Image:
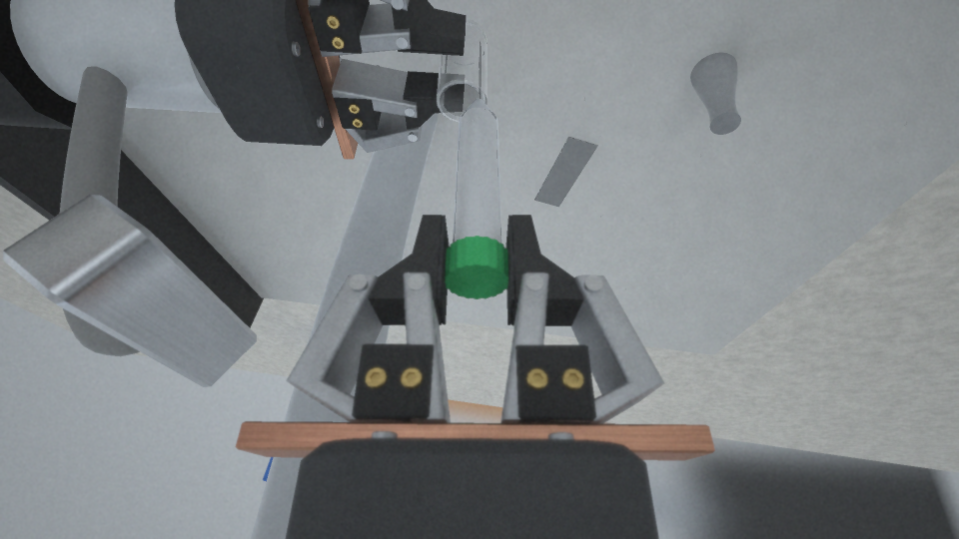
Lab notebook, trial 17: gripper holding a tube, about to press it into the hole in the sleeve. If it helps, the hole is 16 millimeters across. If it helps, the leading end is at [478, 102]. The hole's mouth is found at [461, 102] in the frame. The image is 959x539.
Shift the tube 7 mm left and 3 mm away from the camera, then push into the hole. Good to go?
No. Tilt the tube's rear end 3 degrees away from the camera, pivoting on its leading end. Then make that move, and push it straight in.
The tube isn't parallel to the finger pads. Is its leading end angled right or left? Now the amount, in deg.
0 degrees
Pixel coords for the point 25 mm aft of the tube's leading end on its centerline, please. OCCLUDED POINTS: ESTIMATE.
[478, 143]
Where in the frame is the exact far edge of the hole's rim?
[461, 118]
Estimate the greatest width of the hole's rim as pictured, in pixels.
39
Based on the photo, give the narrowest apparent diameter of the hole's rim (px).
33
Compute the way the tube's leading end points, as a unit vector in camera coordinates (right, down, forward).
[0.01, -0.83, 0.56]
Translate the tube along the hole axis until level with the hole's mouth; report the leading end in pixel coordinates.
[478, 97]
